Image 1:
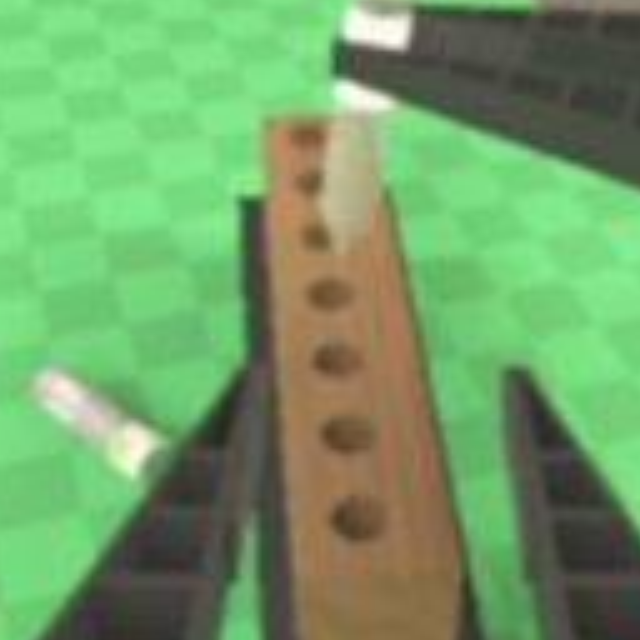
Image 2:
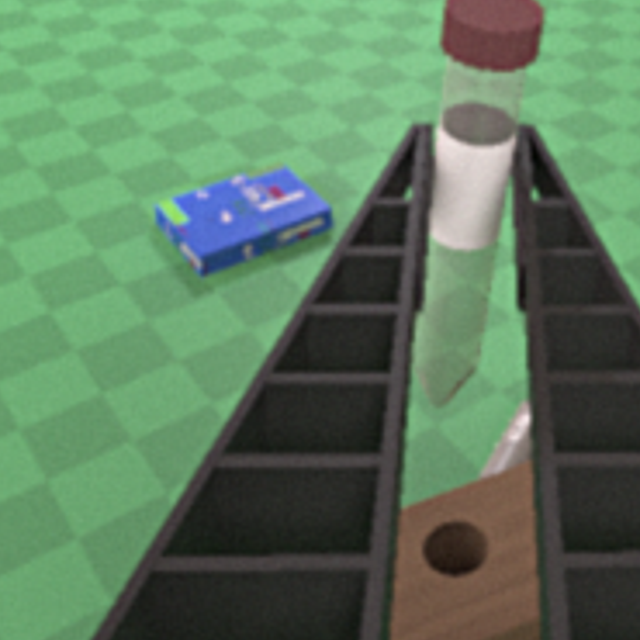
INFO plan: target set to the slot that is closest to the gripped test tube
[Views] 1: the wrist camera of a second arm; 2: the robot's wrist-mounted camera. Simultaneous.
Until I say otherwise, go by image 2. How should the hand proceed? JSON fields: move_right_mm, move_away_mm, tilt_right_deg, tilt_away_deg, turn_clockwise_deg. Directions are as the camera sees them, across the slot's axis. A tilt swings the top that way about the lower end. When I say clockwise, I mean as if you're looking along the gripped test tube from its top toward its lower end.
{"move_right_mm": 3.5, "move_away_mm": 2.0, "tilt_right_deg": -6, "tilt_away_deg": 5, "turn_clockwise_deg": 0}
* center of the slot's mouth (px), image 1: (339, 359)
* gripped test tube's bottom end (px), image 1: (342, 250)
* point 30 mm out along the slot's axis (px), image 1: (339, 269)
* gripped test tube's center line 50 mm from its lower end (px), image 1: (371, 62)
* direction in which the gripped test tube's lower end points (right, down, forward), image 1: [-0.17, 0.85, 0.50]
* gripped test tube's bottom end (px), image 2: (438, 401)
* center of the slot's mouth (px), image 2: (456, 548)
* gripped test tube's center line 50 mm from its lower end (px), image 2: (469, 188)
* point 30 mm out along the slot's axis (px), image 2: (456, 431)
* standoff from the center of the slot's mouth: 39.3 mm
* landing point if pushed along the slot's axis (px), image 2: (438, 556)
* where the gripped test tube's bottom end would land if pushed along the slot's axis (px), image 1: (342, 370)
